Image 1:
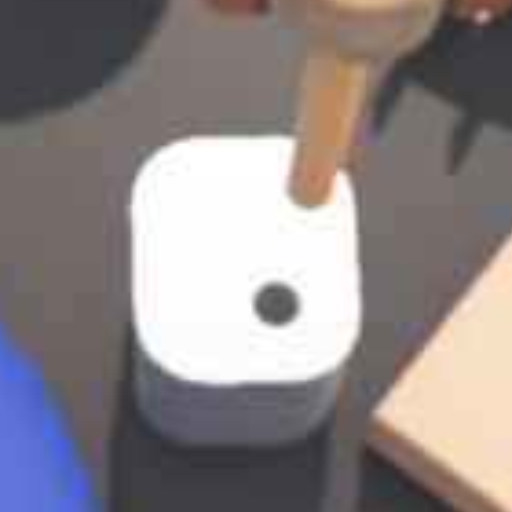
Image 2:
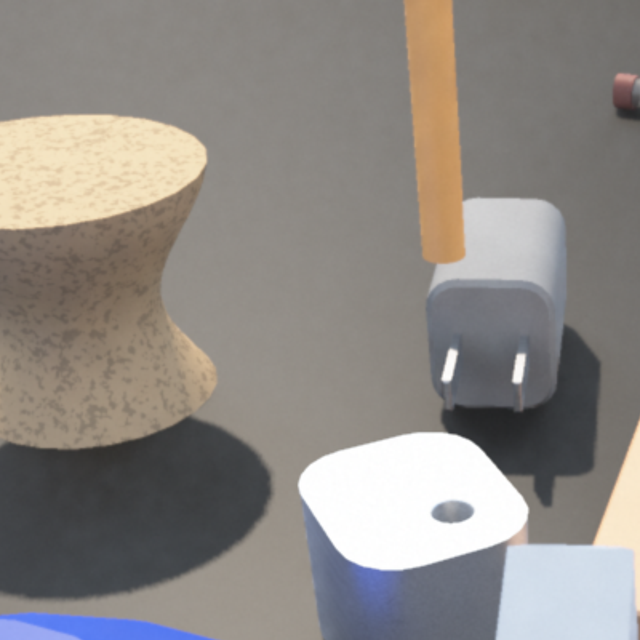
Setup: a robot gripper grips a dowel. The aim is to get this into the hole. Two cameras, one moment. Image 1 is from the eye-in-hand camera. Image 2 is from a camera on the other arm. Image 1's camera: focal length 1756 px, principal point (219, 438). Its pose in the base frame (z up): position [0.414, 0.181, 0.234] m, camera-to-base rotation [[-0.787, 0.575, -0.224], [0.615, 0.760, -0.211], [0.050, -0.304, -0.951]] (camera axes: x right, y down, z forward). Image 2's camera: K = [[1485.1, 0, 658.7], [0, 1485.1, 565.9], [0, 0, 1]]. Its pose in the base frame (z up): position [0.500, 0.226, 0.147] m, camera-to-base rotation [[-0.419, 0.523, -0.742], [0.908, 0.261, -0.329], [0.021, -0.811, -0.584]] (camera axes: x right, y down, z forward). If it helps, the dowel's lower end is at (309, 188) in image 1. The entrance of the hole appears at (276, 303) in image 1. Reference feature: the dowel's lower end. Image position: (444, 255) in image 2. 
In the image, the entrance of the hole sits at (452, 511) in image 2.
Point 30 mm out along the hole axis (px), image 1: (298, 201)
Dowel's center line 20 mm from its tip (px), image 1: (331, 94)
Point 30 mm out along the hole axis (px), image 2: (439, 323)
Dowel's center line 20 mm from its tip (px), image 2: (434, 98)
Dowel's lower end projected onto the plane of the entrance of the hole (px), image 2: (462, 524)
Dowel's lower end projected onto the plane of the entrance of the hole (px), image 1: (277, 332)
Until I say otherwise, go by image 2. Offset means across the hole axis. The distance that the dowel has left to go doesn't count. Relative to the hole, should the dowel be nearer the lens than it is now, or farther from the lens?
Farther
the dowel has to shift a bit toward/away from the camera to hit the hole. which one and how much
away, 3.7 mm
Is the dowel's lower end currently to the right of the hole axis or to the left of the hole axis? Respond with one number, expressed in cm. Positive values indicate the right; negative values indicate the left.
0.13
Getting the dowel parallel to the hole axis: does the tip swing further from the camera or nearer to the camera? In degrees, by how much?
0°
